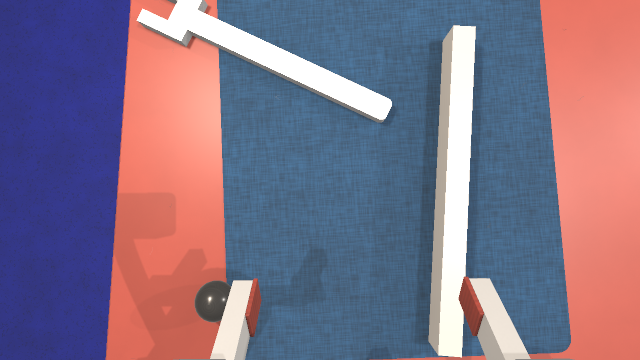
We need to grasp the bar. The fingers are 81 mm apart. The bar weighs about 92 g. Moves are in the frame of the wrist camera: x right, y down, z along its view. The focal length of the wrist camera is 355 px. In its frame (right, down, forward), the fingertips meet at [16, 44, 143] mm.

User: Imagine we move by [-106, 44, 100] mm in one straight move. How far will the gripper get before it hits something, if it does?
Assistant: All the way

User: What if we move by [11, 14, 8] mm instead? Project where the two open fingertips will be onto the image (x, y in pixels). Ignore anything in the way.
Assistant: [288, 315] and [479, 314]

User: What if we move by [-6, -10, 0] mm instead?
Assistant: [245, 265] and [445, 263]

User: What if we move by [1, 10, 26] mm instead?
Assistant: [271, 294] and [441, 292]
